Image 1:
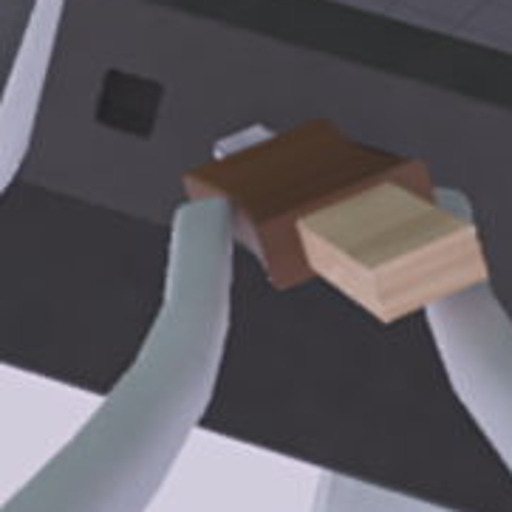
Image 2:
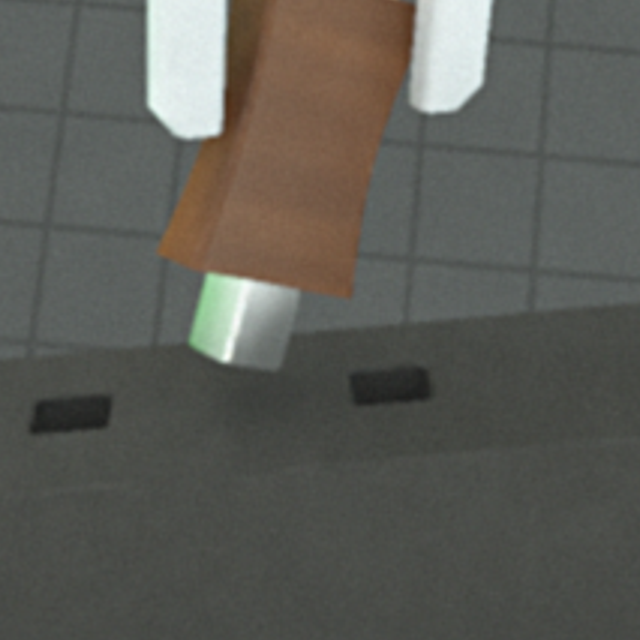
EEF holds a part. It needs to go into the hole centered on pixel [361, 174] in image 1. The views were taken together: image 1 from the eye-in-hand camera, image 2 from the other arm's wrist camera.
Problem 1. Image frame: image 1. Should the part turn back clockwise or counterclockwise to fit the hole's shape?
clockwise

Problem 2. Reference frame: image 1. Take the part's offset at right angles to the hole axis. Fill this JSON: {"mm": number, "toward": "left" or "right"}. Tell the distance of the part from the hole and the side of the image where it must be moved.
{"mm": 13.0, "toward": "right"}

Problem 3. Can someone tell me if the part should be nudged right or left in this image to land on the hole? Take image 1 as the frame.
It should be nudged right.

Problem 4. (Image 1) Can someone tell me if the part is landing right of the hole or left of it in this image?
It's landing left of it.

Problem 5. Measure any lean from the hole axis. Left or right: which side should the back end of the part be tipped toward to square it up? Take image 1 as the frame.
Left

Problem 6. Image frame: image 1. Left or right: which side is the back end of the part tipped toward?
Right

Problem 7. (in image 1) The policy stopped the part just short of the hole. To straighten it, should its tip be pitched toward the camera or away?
Its tip should be pitched toward the camera.

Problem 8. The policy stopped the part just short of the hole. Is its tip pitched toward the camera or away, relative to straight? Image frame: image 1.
Its tip is pitched away from the camera.

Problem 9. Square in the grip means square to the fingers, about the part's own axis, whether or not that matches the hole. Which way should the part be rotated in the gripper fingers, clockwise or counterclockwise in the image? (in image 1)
Clockwise

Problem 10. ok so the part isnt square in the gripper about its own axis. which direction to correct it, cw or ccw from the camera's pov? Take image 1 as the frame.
cw
